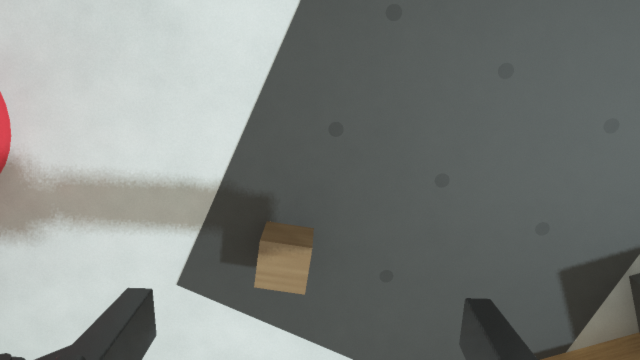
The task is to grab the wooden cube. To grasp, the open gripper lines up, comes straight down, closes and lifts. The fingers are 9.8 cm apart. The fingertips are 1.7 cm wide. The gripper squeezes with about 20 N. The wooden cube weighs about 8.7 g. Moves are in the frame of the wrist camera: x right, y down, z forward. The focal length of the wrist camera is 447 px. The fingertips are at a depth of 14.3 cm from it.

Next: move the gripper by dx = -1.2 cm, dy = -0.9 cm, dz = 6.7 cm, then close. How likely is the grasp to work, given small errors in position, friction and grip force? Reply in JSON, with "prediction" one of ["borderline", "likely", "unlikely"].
{"prediction": "likely"}

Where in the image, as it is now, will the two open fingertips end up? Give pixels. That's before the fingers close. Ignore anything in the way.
(181, 250) and (390, 257)

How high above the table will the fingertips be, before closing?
2.2 cm

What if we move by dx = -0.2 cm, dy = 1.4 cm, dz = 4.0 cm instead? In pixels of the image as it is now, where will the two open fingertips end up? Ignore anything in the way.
(186, 317) and (426, 325)

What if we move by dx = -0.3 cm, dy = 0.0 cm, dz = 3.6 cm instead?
(180, 286) and (426, 293)
